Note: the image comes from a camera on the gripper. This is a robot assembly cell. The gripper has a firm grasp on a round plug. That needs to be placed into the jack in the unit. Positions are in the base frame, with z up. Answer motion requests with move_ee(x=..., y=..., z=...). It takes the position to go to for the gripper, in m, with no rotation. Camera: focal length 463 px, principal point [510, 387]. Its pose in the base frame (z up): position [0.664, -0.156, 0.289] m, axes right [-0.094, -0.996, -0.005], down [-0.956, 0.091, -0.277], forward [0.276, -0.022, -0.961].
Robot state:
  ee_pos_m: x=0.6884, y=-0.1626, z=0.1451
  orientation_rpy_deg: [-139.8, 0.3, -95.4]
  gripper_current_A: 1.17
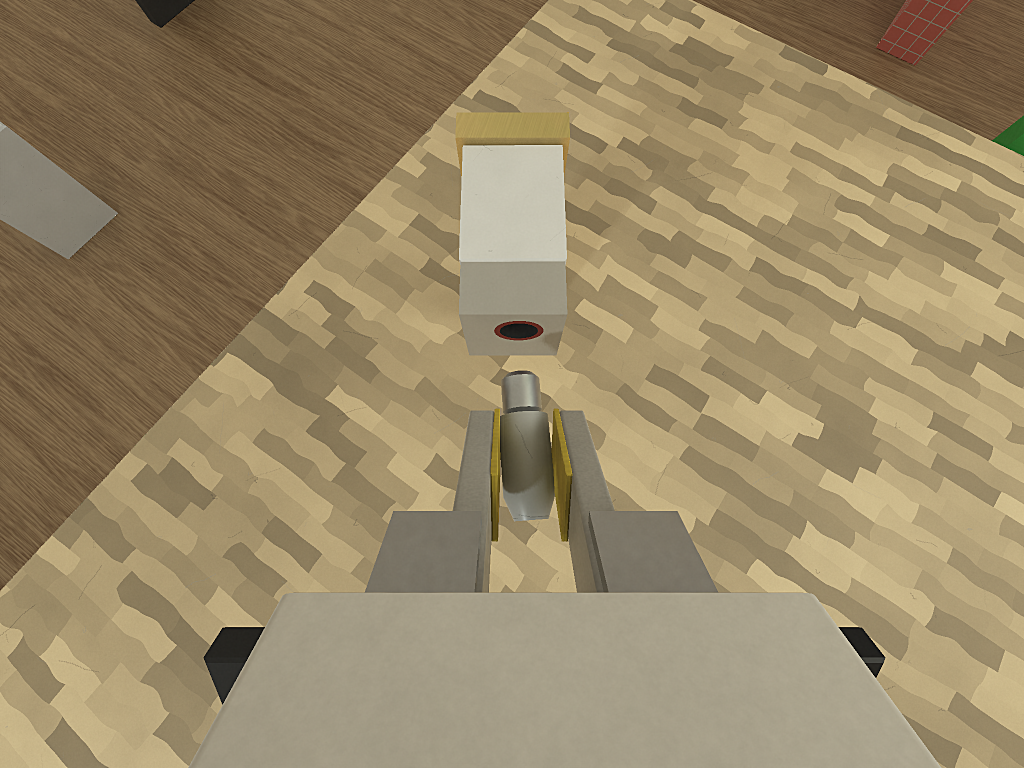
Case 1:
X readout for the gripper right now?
0.6884 m
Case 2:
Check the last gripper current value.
1.17 A
